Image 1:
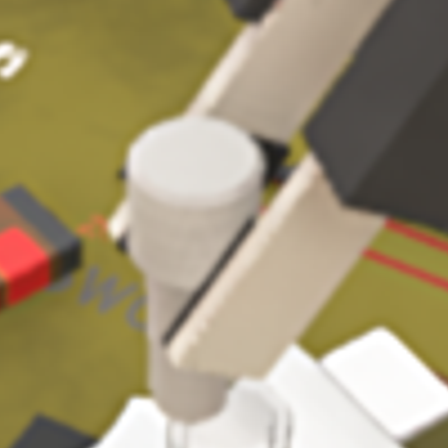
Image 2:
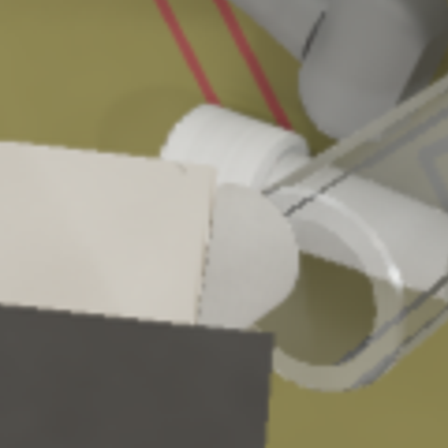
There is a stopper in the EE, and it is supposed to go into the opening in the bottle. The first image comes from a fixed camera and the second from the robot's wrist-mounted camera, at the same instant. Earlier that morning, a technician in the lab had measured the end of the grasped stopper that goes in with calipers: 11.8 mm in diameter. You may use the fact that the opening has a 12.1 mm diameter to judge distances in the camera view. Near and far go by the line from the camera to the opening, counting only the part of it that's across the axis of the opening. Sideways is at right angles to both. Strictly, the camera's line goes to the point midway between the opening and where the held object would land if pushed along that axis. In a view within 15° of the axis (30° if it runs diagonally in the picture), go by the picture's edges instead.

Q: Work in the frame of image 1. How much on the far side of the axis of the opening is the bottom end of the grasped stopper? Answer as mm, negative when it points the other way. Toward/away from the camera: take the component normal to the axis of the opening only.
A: 1

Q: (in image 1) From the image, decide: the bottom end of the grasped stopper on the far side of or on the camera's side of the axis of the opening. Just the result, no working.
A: Far side

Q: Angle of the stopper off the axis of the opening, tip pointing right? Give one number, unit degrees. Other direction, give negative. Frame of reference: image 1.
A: 1

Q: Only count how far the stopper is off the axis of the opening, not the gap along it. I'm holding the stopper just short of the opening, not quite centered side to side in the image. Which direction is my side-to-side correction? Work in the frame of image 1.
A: Rightward.
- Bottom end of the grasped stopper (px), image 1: (189, 396)
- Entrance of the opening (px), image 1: (230, 417)
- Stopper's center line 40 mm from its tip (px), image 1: (195, 171)
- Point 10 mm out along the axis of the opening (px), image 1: (234, 365)
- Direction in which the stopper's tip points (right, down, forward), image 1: [-0.08, 0.77, 0.63]
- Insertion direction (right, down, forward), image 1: [-0.10, 0.76, 0.64]
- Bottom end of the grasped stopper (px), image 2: (242, 246)
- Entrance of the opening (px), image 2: (307, 293)
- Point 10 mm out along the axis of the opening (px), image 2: (233, 346)
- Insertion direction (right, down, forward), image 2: [0.49, -0.29, 0.82]
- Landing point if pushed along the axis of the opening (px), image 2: (260, 235)
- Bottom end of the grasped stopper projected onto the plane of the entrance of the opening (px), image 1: (189, 409)
